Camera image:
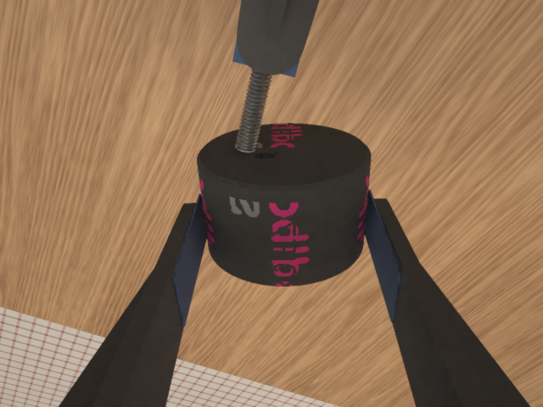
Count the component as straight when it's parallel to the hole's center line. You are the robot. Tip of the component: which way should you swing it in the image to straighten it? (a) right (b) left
a

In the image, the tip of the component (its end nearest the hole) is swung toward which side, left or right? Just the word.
left

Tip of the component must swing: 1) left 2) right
2

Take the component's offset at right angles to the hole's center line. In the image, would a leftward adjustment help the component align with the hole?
No

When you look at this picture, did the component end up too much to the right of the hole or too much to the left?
left

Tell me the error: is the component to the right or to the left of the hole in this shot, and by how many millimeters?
To the left, 5.5 millimeters
